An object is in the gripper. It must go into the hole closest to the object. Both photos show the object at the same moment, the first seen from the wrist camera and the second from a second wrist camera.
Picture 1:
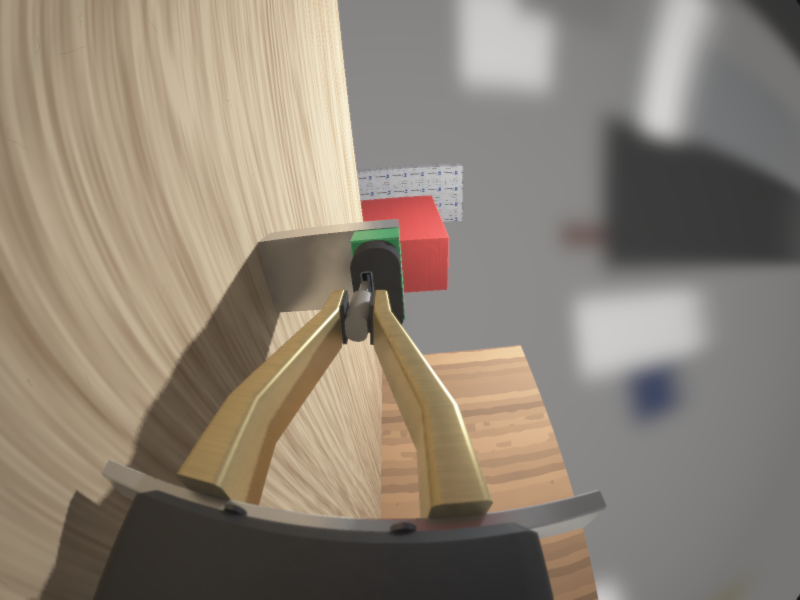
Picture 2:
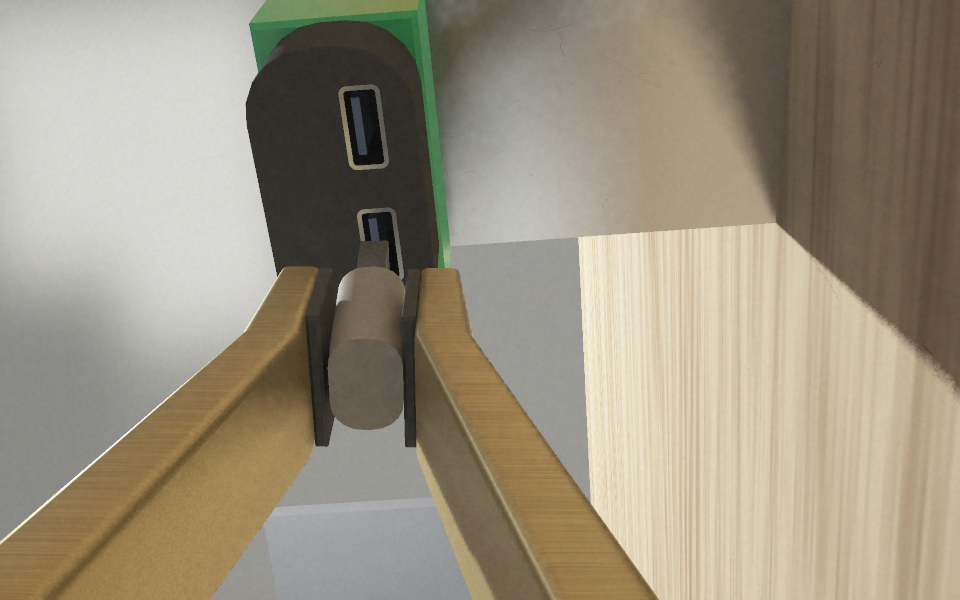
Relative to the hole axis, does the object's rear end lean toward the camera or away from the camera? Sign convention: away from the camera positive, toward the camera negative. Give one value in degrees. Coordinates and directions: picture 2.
-4
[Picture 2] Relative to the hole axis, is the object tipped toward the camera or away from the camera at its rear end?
toward
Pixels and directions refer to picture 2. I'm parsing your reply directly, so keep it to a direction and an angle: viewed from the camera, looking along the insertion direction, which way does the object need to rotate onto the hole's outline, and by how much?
counterclockwise 5°
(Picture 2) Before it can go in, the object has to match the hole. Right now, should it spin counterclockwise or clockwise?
counterclockwise
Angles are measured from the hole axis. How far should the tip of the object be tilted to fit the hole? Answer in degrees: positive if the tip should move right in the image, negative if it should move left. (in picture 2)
+2°
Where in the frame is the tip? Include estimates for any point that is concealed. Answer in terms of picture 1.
(366, 290)
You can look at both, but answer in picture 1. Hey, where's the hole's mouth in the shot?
(367, 283)
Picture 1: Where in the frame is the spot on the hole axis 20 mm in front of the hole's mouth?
(364, 299)
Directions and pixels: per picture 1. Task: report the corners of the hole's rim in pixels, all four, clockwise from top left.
(361, 273), (370, 272), (373, 293), (364, 293)
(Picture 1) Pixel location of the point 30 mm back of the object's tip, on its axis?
(357, 323)
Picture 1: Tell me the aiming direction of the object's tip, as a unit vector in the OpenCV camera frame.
[0.05, -0.50, 0.86]
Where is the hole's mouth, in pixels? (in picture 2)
(380, 246)
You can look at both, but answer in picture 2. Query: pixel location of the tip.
(375, 274)
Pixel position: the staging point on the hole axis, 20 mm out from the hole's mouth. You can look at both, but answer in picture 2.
(370, 305)
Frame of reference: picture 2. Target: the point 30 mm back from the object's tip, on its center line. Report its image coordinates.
(367, 369)
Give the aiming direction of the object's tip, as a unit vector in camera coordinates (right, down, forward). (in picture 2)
[-0.06, -0.45, 0.89]
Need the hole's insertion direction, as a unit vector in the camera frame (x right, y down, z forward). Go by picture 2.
[0.00, -0.50, 0.87]
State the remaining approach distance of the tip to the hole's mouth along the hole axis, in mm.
9.9 mm
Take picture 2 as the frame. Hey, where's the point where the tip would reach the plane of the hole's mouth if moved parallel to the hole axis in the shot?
(380, 246)
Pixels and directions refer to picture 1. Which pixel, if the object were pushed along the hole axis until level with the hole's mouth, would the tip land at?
(367, 283)
